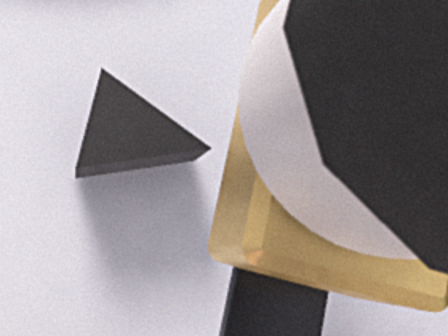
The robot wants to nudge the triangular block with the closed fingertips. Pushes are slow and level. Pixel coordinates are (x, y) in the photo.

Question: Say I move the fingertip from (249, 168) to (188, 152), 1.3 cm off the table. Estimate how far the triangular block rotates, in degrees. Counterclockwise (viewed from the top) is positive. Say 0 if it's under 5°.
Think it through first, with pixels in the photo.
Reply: In the photo, it goes mostly left.
The center of mass is at (125, 135).
The push's line passes through the center of mass.
Pushing left, through the center of mass, slides it with almost no turn.
Answer: 0
